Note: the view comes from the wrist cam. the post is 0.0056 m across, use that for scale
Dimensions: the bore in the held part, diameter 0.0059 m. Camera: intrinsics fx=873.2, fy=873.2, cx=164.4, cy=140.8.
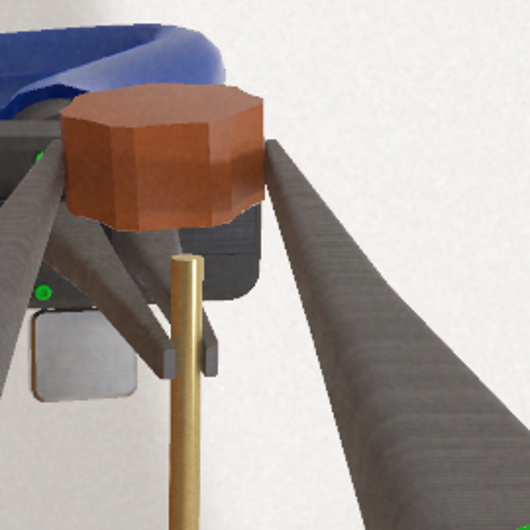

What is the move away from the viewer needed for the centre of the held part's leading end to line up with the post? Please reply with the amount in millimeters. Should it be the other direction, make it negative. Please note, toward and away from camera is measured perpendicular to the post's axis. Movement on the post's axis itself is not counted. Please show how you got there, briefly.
Leading end at [165, 197], post at [187, 257]
Gap along the axis ≈ 10.5 mm
Pushed straight on, it lands at [165, 256]
Its miss has a component of 0.3 px away from the viewer
Scale that way ≈ 1.12 px/mm
Offset = 0.3 / 1.12 = 0.3 mm
Answer: -0.3

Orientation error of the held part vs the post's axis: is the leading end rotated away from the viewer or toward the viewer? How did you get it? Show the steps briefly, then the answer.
If it were straight, the held part would be seen about 83° from end-on
It's seen about 71° from end-on
Its rear end leans 83 - 71 = 12° toward the viewer, so its leading end points away from the viewer
Answer: away

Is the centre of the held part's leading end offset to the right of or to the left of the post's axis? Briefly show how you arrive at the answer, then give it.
Leading end at [165, 197], post at [187, 257]
Gap along the axis ≈ 10.5 mm
Pushed straight on, it lands at [165, 256]
Its miss has a component of 21.9 px to the left
Scale that way ≈ 5.69 px/mm
Offset = 21.9 / 5.69 = 3.8 mm
Answer: left
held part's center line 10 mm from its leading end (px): [163, 142]
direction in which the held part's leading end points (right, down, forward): [0.04, 0.97, 0.26]
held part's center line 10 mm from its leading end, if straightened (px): [166, 140]
